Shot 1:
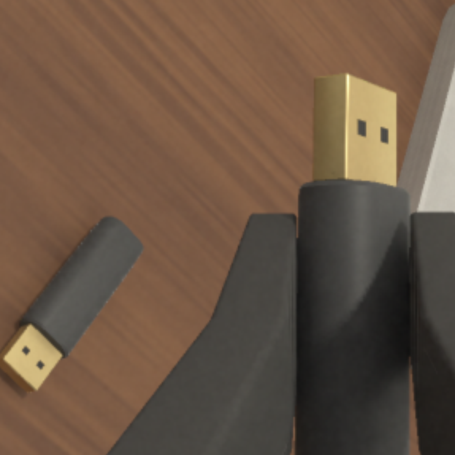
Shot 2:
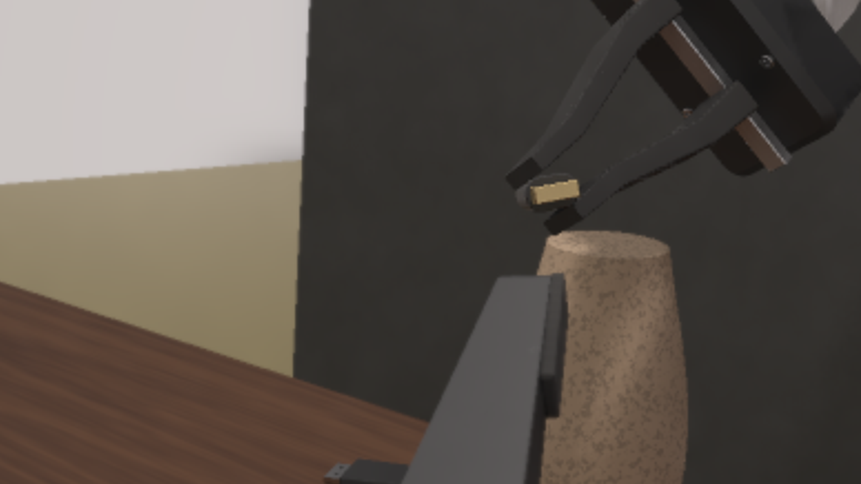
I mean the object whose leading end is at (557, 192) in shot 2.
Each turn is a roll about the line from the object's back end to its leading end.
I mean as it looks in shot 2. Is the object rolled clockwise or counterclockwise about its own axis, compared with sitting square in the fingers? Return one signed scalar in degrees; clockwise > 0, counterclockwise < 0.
30
